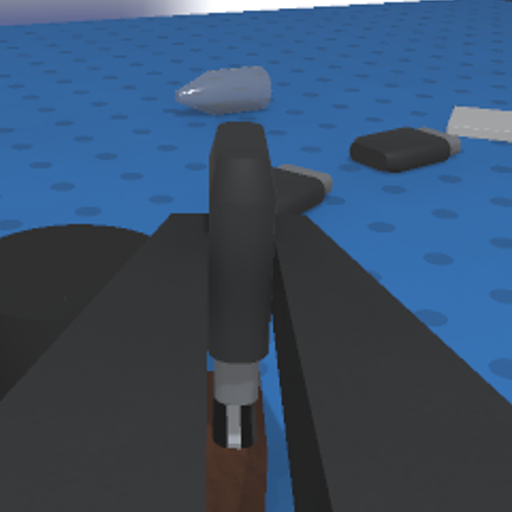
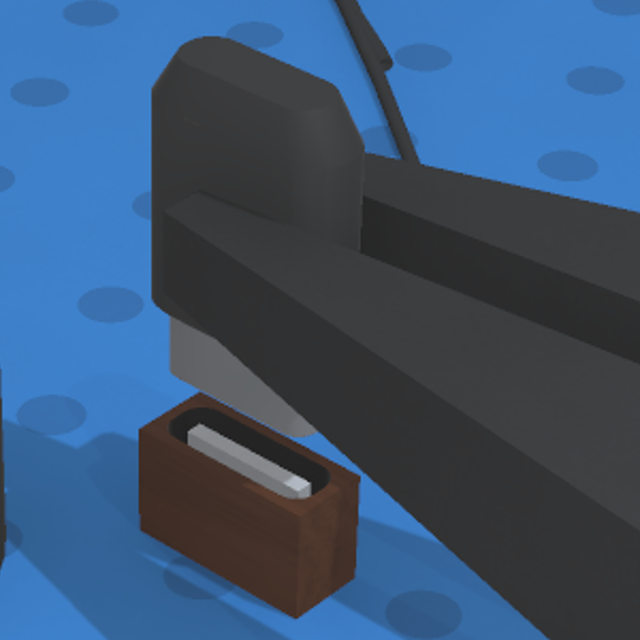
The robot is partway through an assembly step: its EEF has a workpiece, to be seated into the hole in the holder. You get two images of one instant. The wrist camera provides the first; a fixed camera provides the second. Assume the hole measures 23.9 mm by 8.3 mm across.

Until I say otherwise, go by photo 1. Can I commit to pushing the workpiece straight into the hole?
Yes. It's lined up and straight, so slide it straight in.
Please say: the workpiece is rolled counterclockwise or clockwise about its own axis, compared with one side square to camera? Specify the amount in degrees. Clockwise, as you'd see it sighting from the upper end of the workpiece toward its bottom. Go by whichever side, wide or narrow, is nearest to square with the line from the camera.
counterclockwise, 2.4°
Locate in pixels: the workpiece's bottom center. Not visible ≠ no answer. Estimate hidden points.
(234, 369)
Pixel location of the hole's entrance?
(233, 409)
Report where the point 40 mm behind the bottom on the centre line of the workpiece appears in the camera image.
(241, 169)
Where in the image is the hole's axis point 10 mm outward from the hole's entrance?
(235, 365)
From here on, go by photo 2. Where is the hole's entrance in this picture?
(248, 452)
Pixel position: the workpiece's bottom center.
(249, 393)
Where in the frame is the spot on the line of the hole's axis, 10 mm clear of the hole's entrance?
(250, 387)
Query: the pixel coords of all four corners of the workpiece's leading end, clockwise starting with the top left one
(159, 370), (201, 344), (342, 417), (300, 444)
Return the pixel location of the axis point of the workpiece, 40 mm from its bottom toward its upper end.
(256, 113)
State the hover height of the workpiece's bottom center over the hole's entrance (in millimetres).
9 mm
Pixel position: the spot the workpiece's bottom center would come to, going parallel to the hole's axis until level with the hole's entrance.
(248, 452)
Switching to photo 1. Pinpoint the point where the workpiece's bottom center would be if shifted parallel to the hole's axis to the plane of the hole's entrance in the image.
(233, 409)
